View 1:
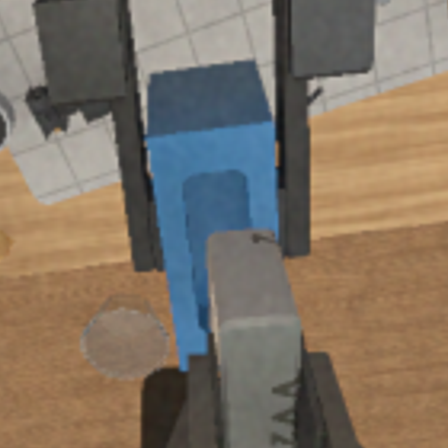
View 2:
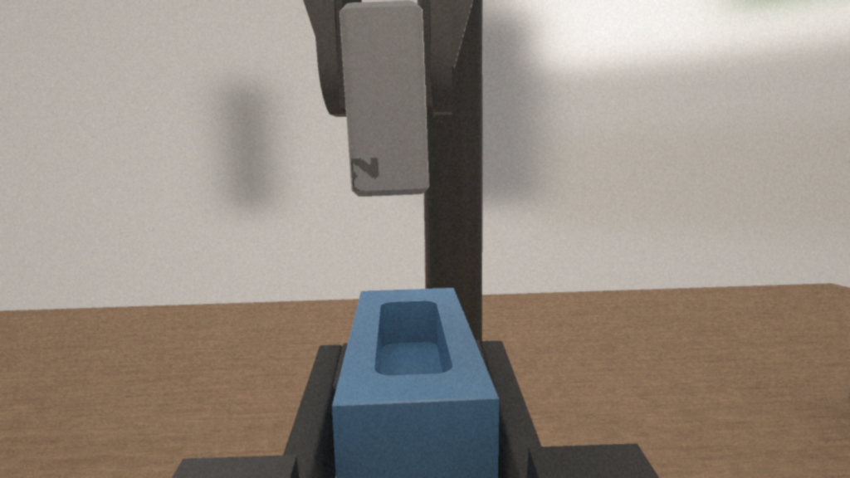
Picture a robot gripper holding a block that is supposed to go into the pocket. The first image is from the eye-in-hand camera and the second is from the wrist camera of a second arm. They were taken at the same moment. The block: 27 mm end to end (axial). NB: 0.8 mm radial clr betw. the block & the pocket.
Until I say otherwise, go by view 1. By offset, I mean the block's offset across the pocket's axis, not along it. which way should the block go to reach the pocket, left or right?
left
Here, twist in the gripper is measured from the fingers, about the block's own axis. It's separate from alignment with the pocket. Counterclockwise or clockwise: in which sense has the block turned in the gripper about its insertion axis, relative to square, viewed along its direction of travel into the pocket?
Counterclockwise
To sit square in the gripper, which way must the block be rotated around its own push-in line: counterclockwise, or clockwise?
It must be rotated clockwise, by 3 degrees.
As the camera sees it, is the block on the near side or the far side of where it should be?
the near side
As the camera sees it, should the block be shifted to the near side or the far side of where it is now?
the far side
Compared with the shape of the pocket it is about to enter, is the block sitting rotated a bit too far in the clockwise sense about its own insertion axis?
Yes
